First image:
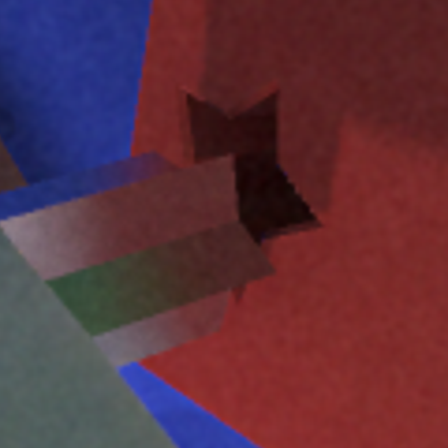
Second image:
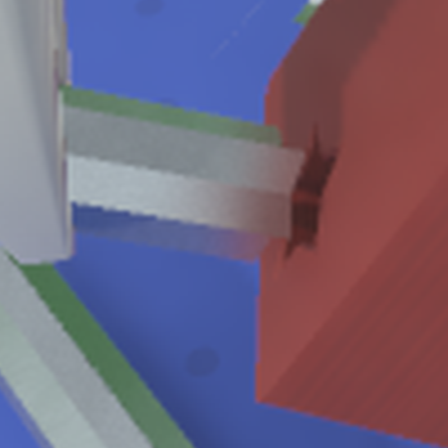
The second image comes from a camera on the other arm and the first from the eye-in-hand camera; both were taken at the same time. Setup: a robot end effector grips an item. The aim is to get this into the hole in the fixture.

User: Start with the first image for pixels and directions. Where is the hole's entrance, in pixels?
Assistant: [230, 180]
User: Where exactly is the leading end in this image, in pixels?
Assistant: [204, 232]
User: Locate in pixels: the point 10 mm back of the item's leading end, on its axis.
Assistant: [125, 258]
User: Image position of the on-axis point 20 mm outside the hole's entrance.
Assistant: [75, 204]
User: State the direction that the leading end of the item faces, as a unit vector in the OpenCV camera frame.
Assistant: [0.85, -0.20, 0.48]
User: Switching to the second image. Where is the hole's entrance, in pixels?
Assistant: [303, 198]
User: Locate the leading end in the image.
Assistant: [275, 194]
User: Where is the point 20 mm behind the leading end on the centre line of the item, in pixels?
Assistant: [140, 170]
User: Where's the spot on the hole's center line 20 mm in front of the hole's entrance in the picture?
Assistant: [172, 160]
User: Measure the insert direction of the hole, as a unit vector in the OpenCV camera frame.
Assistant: [0.89, 0.31, 0.33]
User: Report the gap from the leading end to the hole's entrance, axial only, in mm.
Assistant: 5.8 mm
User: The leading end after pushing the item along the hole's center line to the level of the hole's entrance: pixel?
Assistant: [313, 205]
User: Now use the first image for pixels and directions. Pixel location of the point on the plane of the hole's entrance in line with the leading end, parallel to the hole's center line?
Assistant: [247, 225]
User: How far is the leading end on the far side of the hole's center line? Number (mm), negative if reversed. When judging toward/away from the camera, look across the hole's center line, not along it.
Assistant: -1.2
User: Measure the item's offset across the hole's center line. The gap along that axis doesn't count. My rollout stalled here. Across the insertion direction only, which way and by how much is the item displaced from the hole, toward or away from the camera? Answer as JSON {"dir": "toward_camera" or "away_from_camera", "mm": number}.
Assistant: {"dir": "toward_camera", "mm": 1.2}
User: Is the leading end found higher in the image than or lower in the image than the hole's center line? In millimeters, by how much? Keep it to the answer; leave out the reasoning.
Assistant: lower, 4.7 mm
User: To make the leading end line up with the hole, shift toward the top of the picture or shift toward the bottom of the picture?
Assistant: up
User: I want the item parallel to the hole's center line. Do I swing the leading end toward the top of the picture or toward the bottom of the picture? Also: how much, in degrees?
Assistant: down, 6 degrees
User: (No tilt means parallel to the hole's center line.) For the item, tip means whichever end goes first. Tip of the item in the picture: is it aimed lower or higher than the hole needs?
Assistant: higher
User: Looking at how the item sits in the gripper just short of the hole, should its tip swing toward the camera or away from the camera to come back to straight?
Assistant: Its tip should swing 3° away from the camera.
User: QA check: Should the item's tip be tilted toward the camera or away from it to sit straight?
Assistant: The tip should be tilted 3° away from the camera.
